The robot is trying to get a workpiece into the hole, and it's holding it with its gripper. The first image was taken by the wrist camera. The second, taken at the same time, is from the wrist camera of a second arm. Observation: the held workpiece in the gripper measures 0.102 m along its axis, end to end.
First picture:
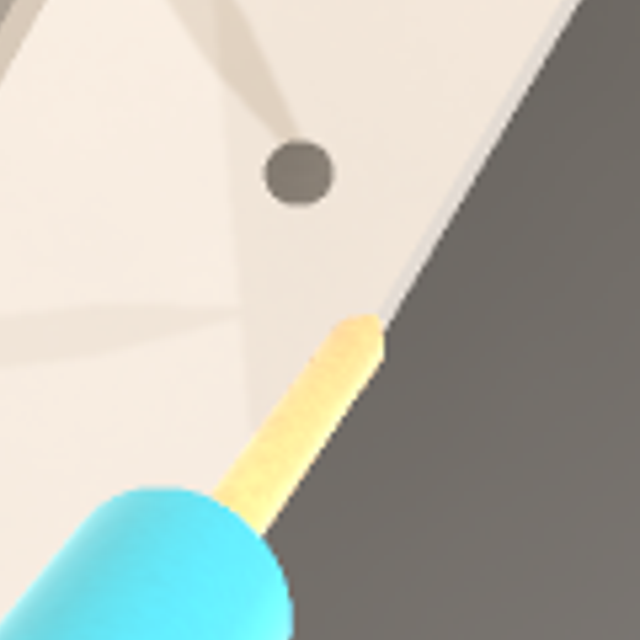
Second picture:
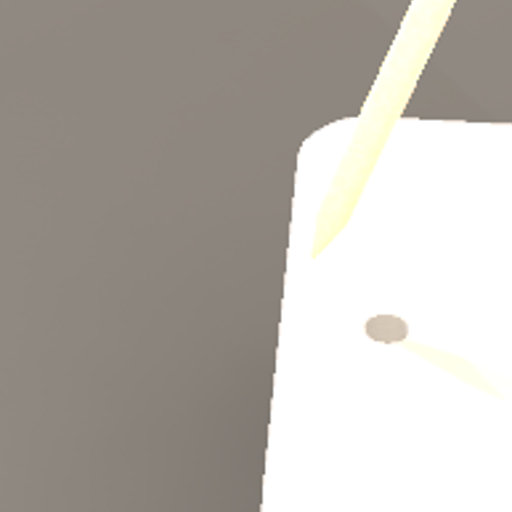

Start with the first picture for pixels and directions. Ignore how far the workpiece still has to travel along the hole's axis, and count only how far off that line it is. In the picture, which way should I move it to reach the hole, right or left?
left
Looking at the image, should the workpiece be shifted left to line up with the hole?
Yes
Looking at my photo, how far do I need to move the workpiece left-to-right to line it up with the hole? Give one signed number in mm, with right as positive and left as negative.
-2.3 mm
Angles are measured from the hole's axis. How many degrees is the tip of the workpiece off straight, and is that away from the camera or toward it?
10°, away from the camera
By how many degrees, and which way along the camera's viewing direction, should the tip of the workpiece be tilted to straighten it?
10° toward the camera
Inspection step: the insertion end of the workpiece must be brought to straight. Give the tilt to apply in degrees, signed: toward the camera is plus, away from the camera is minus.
10°
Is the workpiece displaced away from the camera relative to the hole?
Yes
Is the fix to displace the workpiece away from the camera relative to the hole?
No
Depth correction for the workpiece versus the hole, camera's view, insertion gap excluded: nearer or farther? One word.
nearer
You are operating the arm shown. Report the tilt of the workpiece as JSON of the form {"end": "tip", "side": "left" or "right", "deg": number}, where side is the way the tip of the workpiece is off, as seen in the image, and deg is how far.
{"end": "tip", "side": "right", "deg": 17}
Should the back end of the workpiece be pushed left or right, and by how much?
Right, 17°
